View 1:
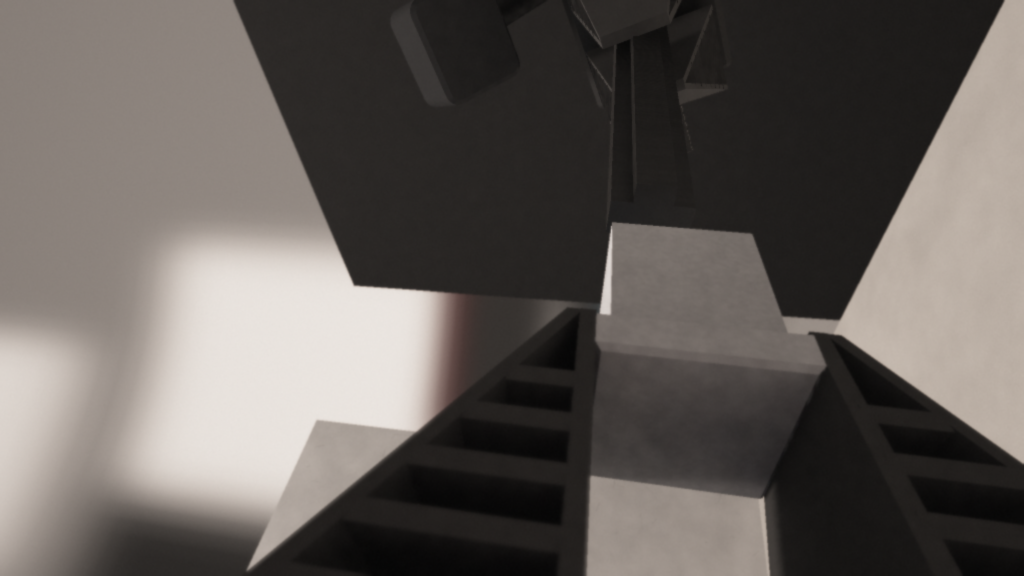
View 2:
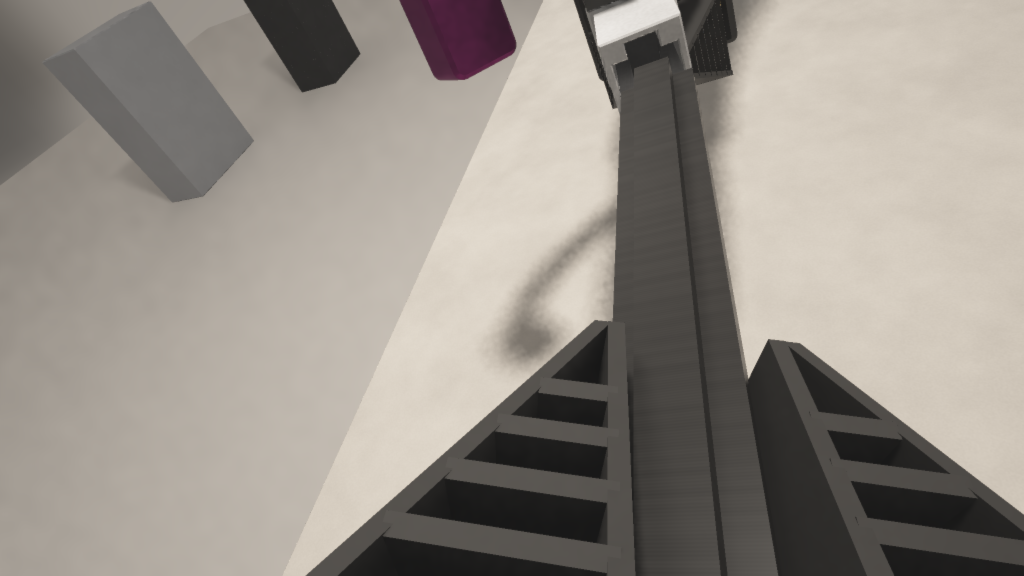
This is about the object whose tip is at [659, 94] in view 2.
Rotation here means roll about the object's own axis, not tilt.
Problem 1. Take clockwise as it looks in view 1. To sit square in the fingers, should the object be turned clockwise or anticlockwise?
Anticlockwise
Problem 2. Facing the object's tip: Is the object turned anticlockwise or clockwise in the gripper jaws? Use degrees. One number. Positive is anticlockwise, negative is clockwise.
-24
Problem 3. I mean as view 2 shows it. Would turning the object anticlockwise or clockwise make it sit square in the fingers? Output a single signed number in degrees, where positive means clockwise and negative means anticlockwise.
+24
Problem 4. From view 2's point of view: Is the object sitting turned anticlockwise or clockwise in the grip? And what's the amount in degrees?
Anticlockwise, 24°
